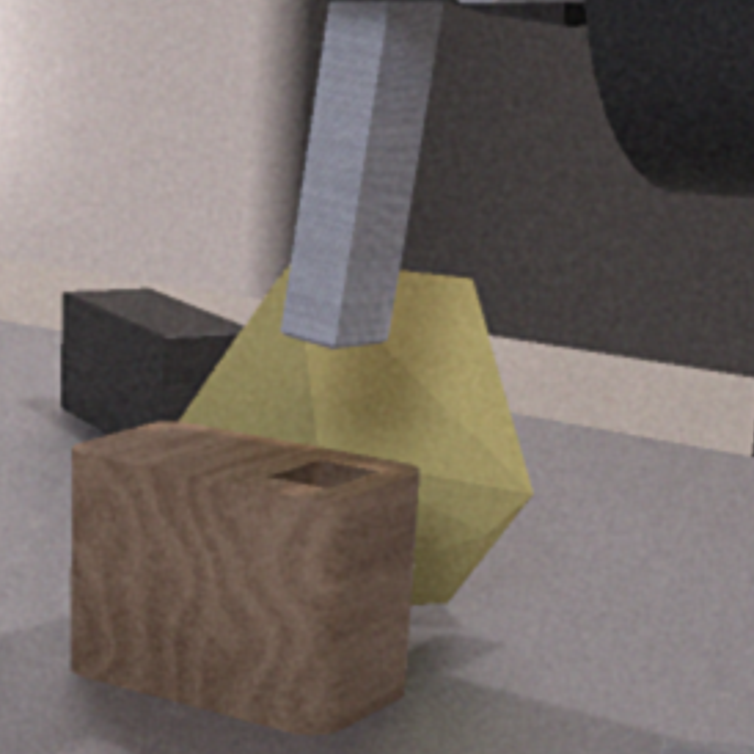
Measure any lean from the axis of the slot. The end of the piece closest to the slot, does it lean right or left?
It leans left.
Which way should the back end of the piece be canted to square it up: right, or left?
It should be canted left.
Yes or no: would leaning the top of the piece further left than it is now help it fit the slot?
yes
